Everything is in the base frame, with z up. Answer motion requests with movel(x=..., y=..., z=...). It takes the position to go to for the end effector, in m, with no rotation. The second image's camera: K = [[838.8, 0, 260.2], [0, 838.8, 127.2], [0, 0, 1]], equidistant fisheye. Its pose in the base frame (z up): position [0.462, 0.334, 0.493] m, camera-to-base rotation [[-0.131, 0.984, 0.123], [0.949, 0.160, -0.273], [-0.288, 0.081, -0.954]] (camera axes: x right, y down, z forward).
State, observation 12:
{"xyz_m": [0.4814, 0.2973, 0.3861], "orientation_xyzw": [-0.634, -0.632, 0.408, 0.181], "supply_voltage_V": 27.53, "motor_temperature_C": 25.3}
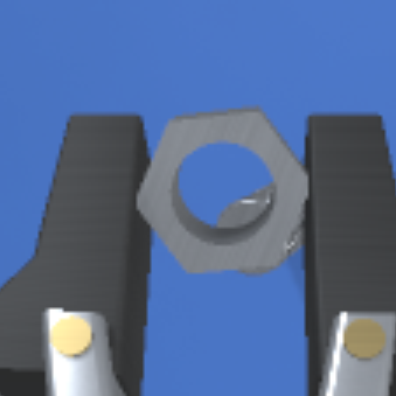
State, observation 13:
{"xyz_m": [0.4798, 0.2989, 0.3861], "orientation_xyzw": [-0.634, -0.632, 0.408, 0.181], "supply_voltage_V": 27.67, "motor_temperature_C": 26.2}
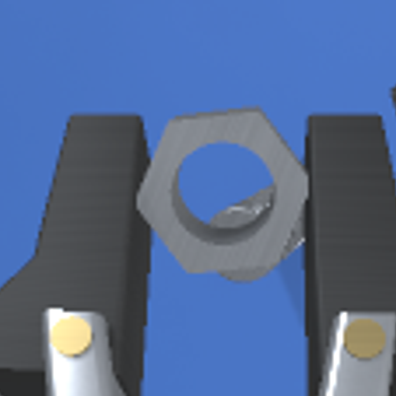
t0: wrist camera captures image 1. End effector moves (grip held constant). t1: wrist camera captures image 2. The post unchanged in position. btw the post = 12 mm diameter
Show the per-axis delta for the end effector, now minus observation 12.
[-0.0016, 0.0016, 0.0000]

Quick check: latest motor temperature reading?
26.2 C
